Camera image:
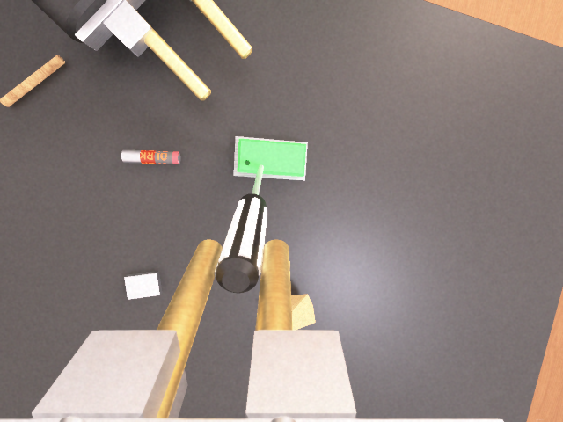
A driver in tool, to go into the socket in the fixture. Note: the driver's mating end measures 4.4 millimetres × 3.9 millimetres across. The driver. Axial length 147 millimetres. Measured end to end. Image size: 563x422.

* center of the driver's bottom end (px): (261, 166)
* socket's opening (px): (247, 162)
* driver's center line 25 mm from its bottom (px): (259, 176)
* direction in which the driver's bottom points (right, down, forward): [0.00, -0.42, 0.91]
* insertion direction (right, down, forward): [-0.13, -0.08, 0.99]
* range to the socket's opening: 24.2 cm
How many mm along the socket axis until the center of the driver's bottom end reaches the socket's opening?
Can't tell exactly when looking along the axis: probably 0 to 5 mm. A side view would help.
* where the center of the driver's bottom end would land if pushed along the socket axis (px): (261, 166)
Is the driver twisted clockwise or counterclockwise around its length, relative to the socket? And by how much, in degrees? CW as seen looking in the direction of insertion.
Unclear from this view: probably between 23° clockwise and 21° counterclockwise. A closer look or another angle would help.
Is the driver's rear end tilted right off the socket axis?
no
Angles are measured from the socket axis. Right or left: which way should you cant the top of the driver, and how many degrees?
Right, 7 degrees
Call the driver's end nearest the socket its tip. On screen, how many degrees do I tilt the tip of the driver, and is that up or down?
21°, down
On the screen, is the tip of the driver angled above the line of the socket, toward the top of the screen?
Yes
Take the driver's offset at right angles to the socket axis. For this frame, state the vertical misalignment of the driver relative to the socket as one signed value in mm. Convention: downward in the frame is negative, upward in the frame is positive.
-3.4 mm
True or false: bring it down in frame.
False
